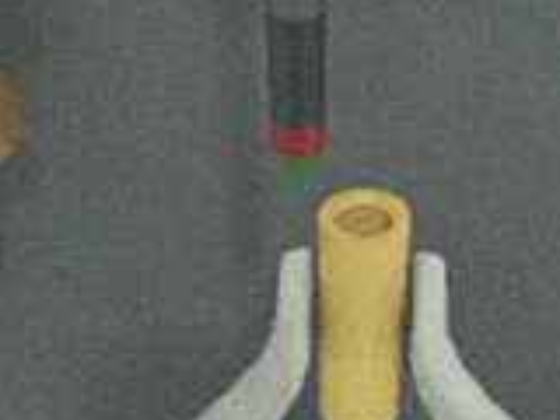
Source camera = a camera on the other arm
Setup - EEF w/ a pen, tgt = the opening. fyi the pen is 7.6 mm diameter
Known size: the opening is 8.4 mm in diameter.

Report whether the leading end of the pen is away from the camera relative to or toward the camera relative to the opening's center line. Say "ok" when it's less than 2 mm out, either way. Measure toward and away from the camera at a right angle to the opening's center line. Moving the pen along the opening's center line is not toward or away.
Toward
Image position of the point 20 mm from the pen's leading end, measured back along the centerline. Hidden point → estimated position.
(296, 74)
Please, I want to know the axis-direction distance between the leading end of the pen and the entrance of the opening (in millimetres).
5.2
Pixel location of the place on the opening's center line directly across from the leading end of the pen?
(365, 188)
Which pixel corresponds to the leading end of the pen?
(298, 200)
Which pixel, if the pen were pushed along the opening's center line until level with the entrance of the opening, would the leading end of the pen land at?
(298, 228)
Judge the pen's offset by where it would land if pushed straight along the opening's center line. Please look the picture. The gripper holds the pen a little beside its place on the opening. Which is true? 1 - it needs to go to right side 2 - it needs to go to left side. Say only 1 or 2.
1
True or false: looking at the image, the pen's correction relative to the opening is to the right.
True
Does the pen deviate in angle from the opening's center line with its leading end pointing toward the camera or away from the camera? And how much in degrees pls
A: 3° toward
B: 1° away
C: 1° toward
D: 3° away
A
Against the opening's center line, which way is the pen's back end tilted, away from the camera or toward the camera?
Away
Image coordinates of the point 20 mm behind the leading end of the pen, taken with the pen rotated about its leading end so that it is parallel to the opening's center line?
(294, 79)
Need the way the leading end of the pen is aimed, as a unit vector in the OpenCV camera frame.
[-0.01, 0.75, 0.66]
